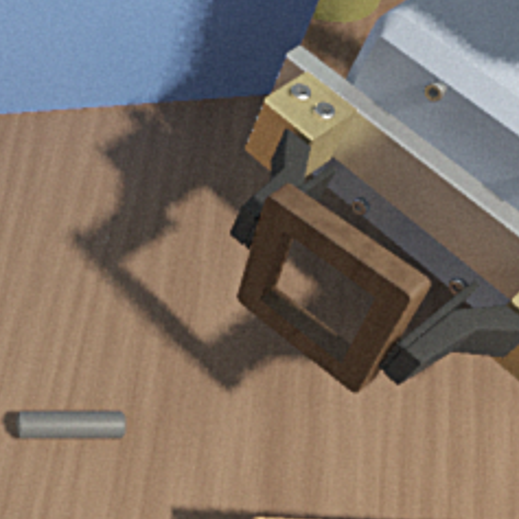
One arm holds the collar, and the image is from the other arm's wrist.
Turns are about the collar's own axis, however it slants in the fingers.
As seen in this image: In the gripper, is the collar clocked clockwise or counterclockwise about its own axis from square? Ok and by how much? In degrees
counterclockwise, 7.6 degrees
